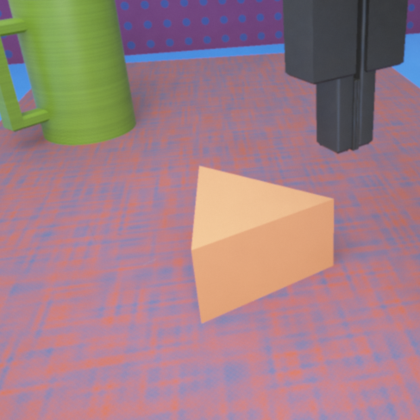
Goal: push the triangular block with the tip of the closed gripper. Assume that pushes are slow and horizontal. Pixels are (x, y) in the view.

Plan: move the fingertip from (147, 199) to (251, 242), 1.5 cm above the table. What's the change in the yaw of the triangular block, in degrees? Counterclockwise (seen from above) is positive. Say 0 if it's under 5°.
-31
